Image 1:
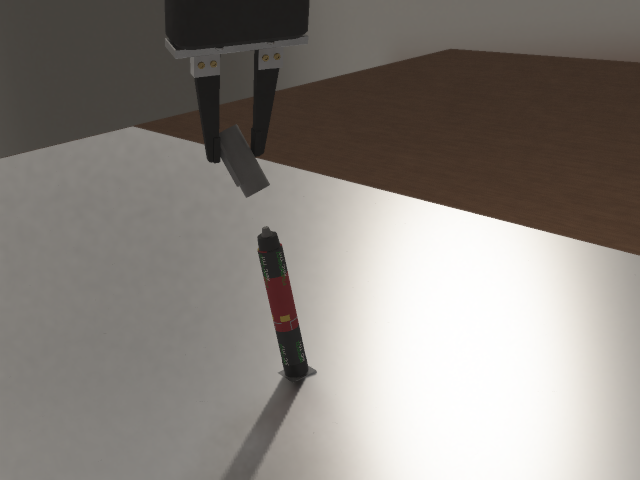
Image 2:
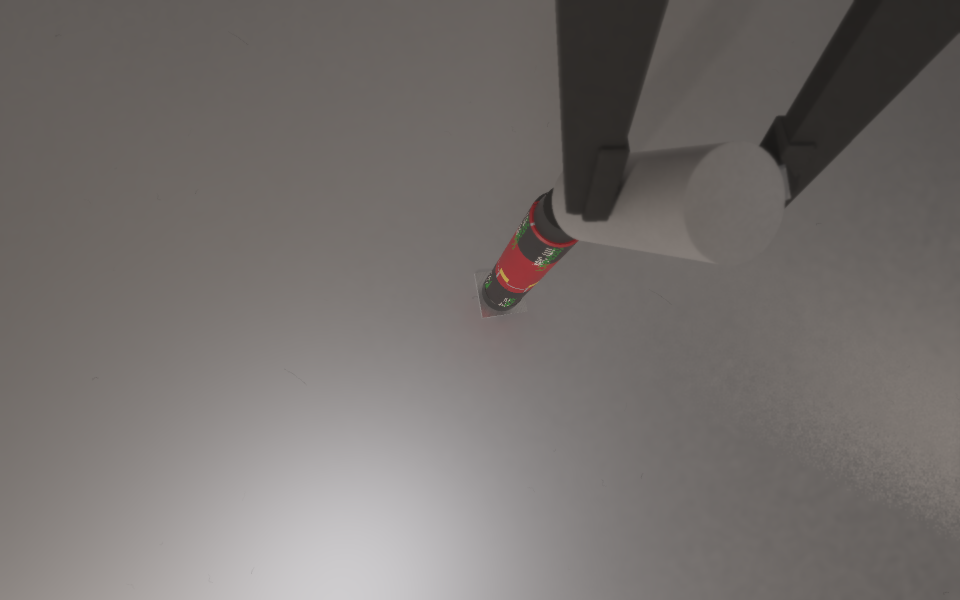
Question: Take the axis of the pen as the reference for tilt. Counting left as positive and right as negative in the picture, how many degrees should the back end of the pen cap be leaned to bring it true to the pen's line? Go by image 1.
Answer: -17°
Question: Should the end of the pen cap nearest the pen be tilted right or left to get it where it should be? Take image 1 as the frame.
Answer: left
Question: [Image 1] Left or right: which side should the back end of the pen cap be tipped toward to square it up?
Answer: Right
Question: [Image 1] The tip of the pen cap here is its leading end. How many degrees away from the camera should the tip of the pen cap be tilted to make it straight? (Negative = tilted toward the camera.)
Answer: 18°
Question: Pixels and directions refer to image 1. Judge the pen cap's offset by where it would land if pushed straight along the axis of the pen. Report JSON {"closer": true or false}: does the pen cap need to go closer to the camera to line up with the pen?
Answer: {"closer": true}
